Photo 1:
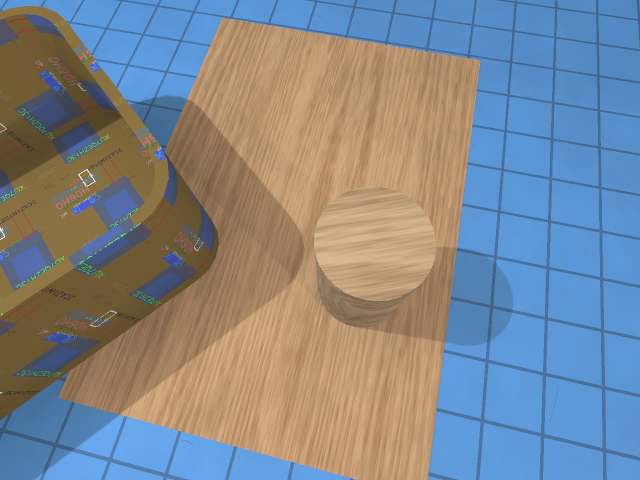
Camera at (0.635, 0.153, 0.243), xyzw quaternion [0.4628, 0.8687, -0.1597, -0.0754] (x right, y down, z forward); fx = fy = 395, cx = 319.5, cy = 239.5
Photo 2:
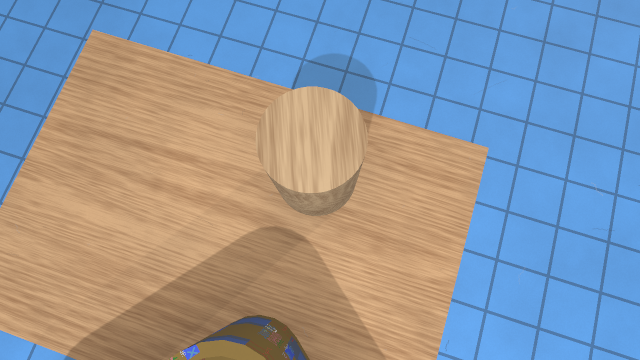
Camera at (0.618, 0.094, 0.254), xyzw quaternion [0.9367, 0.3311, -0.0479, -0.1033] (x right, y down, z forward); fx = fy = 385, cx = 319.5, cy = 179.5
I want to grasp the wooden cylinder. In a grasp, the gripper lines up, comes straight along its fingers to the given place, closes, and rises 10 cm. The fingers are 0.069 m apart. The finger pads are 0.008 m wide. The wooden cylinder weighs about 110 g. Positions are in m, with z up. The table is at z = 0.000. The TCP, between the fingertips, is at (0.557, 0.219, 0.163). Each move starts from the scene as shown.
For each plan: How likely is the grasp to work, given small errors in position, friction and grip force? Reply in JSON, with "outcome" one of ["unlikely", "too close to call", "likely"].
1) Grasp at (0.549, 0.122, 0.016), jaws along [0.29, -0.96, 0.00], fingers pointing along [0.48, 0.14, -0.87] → {"outcome": "unlikely"}
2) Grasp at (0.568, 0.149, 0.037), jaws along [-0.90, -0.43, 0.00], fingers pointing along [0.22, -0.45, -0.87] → {"outcome": "too close to call"}
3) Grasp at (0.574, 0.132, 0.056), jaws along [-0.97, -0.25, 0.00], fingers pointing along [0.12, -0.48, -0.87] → {"outcome": "likely"}
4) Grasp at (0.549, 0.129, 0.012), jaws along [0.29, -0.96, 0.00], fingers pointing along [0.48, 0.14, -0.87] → {"outcome": "unlikely"}
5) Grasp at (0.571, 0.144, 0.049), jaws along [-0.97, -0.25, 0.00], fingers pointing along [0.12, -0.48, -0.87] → {"outcome": "likely"}
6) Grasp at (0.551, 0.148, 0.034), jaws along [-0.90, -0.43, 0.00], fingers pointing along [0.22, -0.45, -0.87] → {"outcome": "unlikely"}
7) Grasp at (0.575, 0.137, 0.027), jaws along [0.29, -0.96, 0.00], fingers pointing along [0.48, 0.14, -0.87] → {"outcome": "likely"}
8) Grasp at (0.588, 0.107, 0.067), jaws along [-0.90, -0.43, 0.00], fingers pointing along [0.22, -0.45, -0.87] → {"outcome": "unlikely"}
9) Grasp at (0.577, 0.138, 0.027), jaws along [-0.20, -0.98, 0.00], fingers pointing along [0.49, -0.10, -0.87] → {"outcome": "likely"}
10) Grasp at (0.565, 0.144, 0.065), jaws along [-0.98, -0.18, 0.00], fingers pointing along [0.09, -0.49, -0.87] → {"outcome": "likely"}
